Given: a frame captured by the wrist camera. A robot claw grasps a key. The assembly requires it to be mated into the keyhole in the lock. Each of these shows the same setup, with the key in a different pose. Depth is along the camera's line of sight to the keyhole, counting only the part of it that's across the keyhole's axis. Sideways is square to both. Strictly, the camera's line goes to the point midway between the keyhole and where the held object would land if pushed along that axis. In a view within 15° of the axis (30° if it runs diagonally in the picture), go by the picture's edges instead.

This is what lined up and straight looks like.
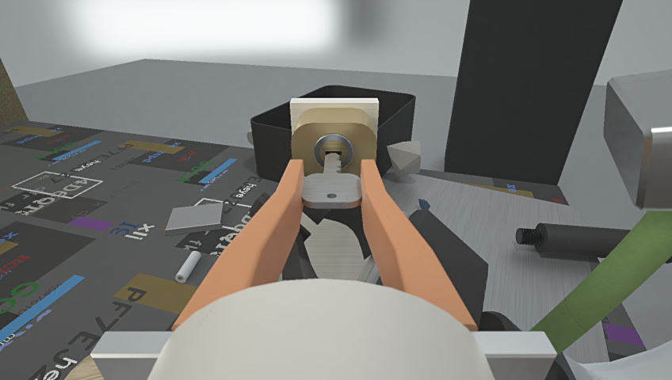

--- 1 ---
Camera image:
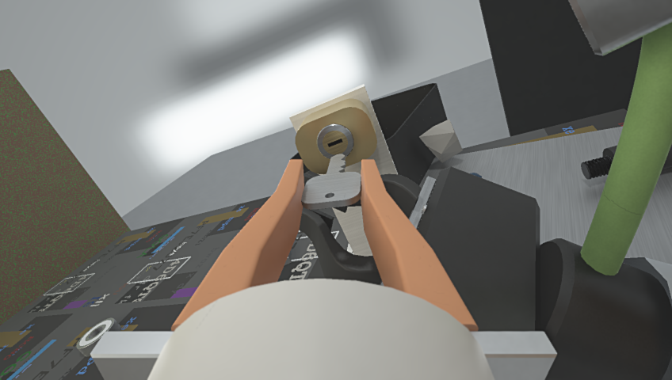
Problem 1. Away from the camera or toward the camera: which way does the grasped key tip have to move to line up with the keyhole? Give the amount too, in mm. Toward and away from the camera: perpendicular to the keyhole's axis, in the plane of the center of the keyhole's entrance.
toward, 1.1 mm
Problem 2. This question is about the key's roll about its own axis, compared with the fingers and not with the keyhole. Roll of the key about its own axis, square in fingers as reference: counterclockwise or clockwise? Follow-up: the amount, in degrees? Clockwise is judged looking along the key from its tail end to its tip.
counterclockwise, 10.7°
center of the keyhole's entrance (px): (335, 142)

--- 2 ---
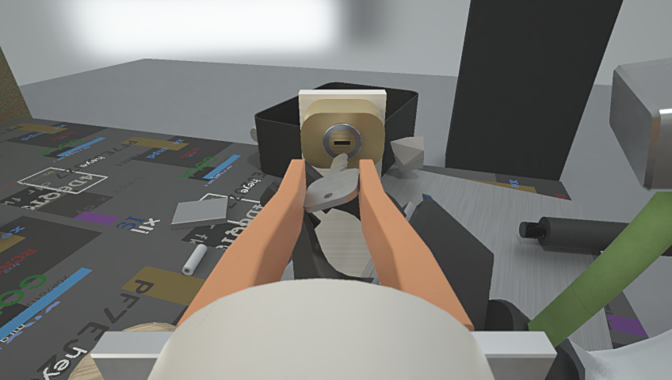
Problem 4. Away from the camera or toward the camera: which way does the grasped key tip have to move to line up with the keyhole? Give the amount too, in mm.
toward, 3.9 mm
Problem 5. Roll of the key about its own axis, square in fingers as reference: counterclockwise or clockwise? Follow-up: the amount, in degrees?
counterclockwise, 23.0°
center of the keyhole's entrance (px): (342, 142)

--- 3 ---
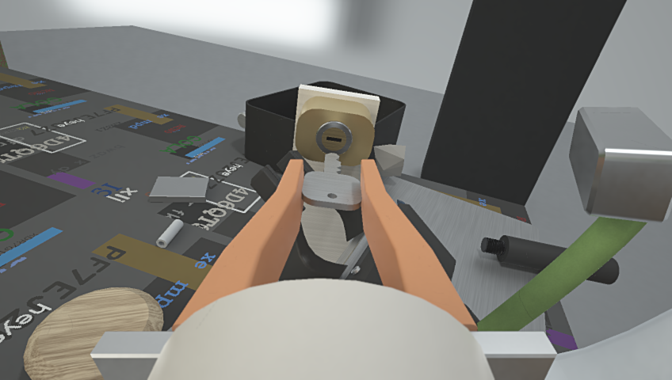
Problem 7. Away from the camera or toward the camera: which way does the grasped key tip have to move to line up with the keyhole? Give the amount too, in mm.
toward, 0.2 mm
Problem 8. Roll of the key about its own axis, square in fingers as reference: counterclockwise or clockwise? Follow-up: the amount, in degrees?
clockwise, 8.8°
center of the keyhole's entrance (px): (334, 139)

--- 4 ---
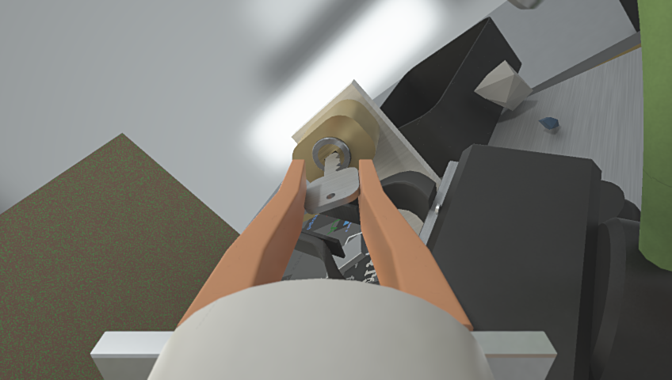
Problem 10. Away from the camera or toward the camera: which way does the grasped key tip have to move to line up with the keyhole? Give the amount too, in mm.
away, 2.2 mm
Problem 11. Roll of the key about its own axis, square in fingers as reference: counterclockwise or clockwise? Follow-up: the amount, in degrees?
counterclockwise, 22.6°
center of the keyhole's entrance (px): (331, 156)

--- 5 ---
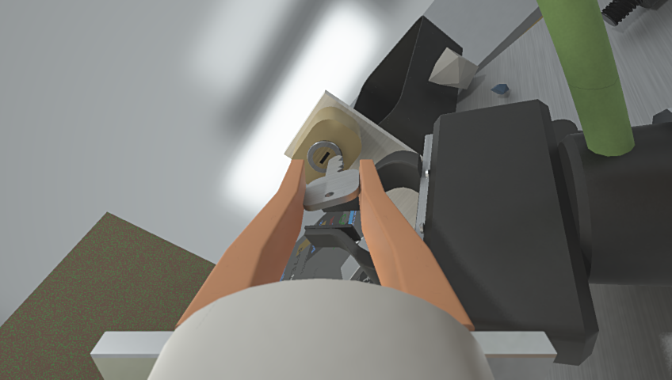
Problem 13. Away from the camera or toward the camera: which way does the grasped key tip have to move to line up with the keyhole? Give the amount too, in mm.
away, 11.3 mm
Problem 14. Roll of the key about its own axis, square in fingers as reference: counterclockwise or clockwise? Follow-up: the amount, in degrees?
counterclockwise, 19.3°
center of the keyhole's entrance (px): (324, 157)

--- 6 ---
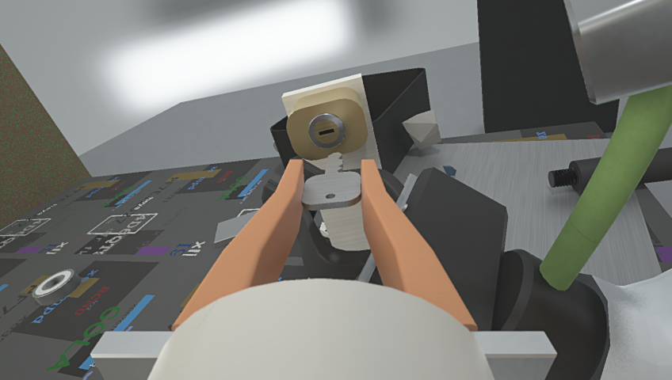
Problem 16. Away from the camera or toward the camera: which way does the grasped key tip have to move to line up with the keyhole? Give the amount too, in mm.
toward, 3.8 mm
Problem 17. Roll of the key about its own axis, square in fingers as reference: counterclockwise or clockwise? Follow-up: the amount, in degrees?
counterclockwise, 8.8°
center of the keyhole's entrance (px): (326, 131)

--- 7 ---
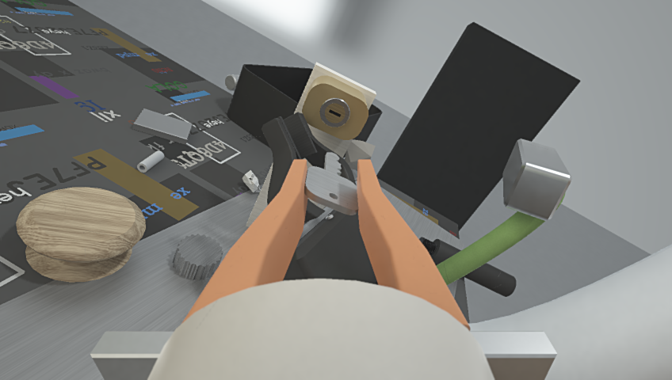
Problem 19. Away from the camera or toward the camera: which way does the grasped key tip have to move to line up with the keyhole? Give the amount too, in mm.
away, 0.1 mm
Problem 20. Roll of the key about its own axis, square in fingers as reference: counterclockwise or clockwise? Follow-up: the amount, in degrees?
clockwise, 25.8°
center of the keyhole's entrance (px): (334, 113)
